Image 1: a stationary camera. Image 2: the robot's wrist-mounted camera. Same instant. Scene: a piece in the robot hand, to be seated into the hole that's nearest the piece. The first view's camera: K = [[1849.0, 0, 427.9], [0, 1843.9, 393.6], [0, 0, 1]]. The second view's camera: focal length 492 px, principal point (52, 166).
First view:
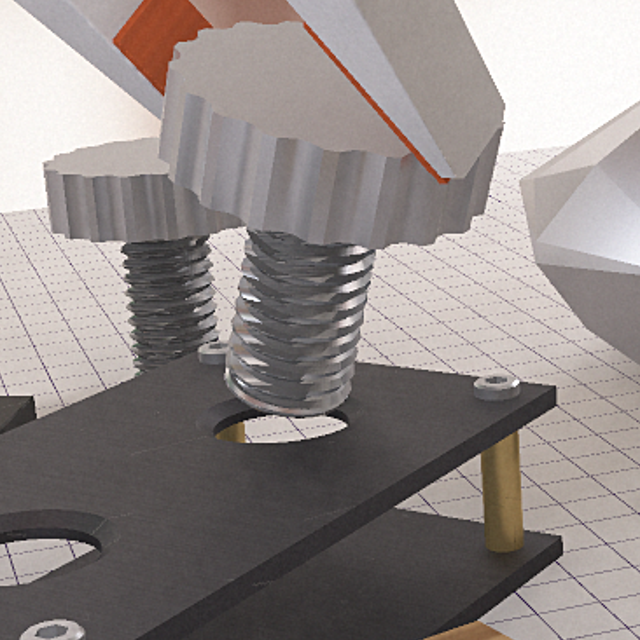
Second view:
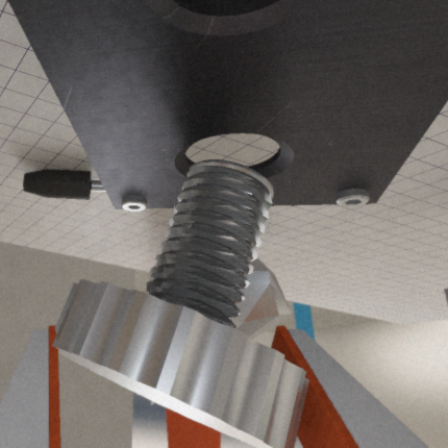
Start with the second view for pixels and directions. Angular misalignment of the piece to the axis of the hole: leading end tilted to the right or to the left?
Right
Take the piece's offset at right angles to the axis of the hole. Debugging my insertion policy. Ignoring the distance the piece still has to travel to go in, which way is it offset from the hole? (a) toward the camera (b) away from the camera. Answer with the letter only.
b
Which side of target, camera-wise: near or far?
Far.
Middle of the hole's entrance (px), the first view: (280, 415)
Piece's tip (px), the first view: (286, 386)
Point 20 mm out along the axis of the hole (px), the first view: (266, 258)
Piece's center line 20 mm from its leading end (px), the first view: (311, 243)
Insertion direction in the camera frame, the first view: [0.06, 0.95, 0.30]
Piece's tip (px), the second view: (230, 180)
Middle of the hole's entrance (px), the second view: (232, 161)
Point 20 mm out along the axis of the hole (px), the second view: (239, 267)
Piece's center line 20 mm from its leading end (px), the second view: (197, 279)
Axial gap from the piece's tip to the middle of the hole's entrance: 3.4 mm
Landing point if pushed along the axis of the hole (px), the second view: (229, 164)
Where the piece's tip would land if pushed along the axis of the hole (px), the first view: (288, 412)
